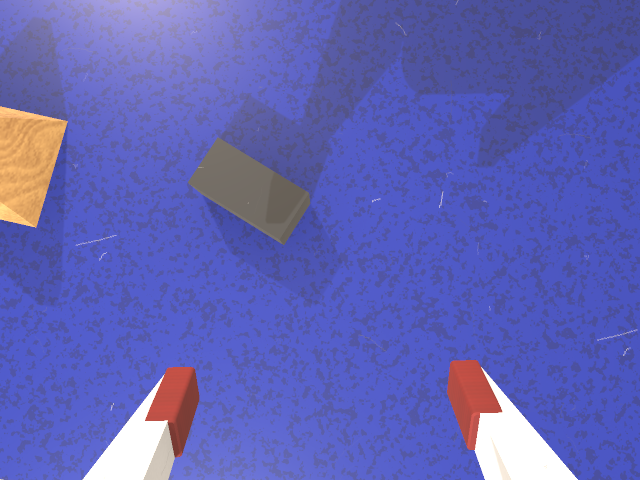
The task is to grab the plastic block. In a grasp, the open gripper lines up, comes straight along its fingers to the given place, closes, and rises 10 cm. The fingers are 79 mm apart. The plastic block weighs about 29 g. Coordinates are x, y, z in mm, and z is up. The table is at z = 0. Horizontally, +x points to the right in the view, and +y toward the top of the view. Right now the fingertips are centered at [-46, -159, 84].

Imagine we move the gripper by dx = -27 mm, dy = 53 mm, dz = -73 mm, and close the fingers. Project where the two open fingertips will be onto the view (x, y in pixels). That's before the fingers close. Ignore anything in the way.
[184, 241] and [347, 237]

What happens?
It slips out as the fingers close.

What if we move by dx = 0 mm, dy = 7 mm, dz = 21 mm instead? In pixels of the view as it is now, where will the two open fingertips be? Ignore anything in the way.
[179, 370] and [467, 363]

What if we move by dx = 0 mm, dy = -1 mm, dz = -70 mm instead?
[237, 356] and [407, 352]

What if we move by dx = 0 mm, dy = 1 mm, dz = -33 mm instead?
[220, 364] and [425, 359]

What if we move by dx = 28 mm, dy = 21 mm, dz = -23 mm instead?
[292, 313] and [506, 308]

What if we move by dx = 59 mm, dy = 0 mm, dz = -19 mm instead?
[378, 372] and [600, 367]
